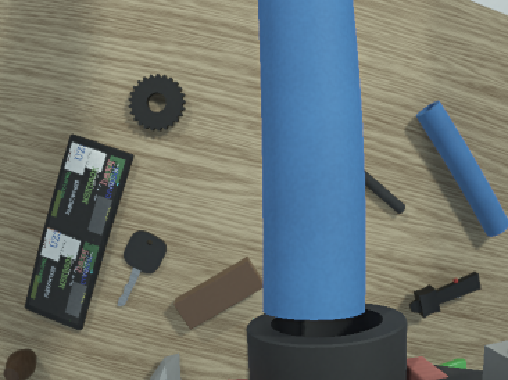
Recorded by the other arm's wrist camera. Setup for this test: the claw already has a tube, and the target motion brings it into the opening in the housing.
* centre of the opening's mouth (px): [326, 320]
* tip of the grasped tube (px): [313, 310]
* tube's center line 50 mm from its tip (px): [308, 55]
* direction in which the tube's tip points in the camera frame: [0.00, 1.00, -0.07]
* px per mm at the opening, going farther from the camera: 1.3
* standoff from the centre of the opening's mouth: 4 mm
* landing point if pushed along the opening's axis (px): [314, 328]
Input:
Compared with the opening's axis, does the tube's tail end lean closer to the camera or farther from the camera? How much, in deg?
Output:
farther, 3.9 degrees
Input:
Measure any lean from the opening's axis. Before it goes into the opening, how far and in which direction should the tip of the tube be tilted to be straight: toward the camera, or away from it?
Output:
3.9° away from the camera
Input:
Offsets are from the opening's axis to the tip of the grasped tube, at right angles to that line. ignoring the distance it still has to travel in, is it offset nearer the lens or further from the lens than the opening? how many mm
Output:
nearer the lens, 6 mm
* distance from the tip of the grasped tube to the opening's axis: 6 mm
